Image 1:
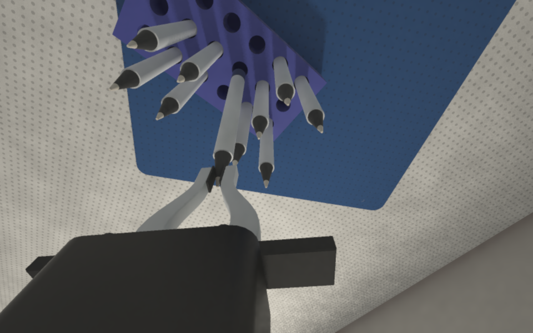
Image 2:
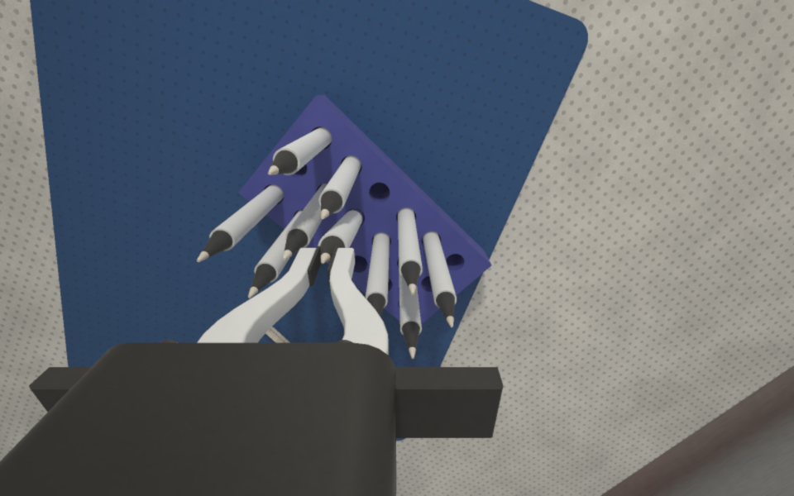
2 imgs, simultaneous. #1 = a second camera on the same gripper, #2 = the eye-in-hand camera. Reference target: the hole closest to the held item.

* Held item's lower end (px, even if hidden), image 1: (239,74)
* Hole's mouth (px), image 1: (239,70)
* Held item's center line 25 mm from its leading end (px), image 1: (236,88)
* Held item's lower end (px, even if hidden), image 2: (354,217)
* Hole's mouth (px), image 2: (354,218)
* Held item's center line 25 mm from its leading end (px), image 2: (351,221)
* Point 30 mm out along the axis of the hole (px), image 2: (350,233)
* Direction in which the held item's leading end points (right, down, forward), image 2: [-0.04, -0.22, 0.98]
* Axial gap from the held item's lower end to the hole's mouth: 6 mm
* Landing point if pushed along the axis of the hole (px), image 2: (355,214)
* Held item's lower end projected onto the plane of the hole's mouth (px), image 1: (239,73)
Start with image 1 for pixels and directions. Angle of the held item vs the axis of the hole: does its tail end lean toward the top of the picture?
No
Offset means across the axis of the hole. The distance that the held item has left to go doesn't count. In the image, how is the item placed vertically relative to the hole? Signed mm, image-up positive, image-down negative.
-3 mm
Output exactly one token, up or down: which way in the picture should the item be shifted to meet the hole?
up
